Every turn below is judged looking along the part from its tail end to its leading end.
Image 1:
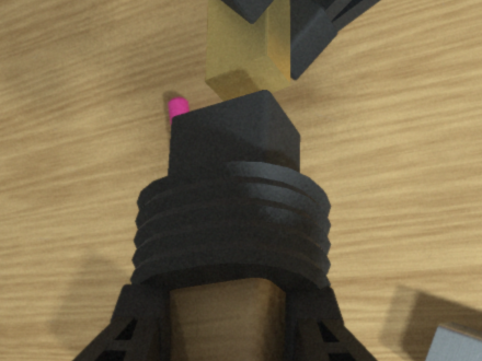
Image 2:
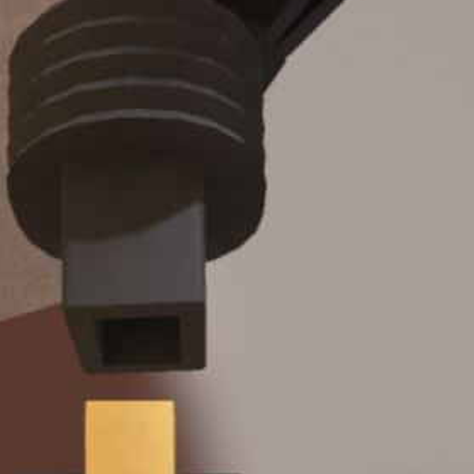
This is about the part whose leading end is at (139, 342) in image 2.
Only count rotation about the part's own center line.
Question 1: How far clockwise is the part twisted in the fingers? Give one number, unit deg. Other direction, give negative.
-28
